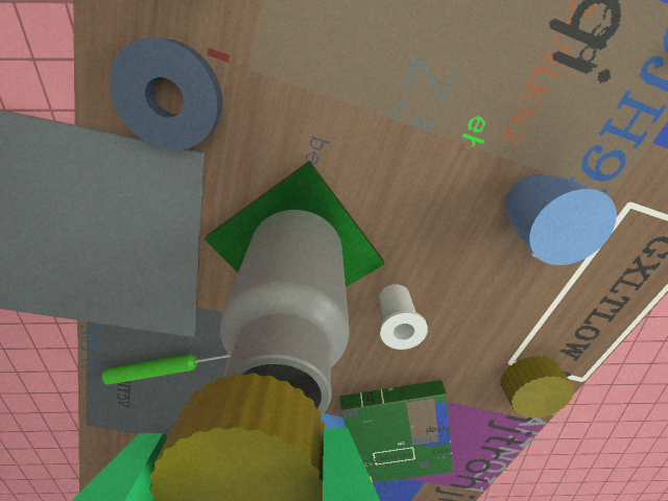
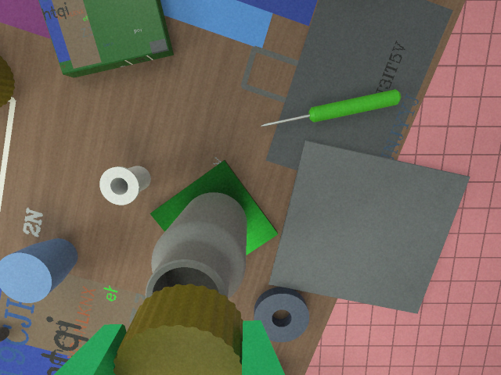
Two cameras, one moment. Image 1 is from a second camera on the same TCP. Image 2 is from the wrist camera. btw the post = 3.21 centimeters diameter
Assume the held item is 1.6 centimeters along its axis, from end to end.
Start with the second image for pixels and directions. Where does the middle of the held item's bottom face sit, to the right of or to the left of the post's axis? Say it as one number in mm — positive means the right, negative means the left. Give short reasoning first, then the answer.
Leading end at (190, 328), post at (186, 298)
Gap along the axis ≈ 13.3 mm
Pushed straight on, it lands at (197, 304)
Its miss has a component of 12.7 px to the right
Scale that way ≈ 2.57 px/mm
Offset = 12.7 / 2.57 = 4.9 mm
Answer: 4.9

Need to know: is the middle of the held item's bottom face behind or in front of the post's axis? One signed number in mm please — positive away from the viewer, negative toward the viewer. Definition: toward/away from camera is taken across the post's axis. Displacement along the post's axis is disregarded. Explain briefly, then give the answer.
The second image: leading end at (190, 328), post at (186, 298)
The first image: leading end at (252, 433), post at (276, 396)
Let g be the gap along the axis, d the offset away from the second image's camera, and s the offset to the right in the second image
s ≈ 5.0 mm
In the second image it looks 8.4 mm out along the axis: 0.58 g + 0.81 d - 0.03 s = 8.4
In the first image it looks 9.1 mm out along the axis: 0.78 g - 0.62 d - 0.11 s = 9.1
Solving: g = 13.2 mm, d = 1.1 mm
Answer: 1.1

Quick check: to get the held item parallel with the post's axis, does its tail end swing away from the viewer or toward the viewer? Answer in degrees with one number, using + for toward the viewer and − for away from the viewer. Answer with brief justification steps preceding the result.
If it were straight, the held item would be seen about 40° from end-on
It's seen about 48° from end-on
Its tail end leans 48 - 40 = 8° away from the viewer, so its leading end points toward the viewer
Answer: 8

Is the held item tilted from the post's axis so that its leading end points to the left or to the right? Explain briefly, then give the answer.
Leading end at (190, 328)
10 mm back along its center line: (183, 354)
If it were straight, that would be at (183, 350)
The difference has a component of 1.9 px to the right
At about 3.24 px/mm, that's 1.9 / 3.24 = 0.6 mm
Its tail end leans asin(0.6 / 10) = 3° that way, so its leading end points to the left
Answer: left
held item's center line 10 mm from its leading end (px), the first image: (244, 468)
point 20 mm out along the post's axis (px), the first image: (266, 464)
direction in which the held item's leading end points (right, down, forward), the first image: [-0.01, -0.35, 0.94]
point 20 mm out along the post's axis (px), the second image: (171, 335)
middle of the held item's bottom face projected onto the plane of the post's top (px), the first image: (260, 390)
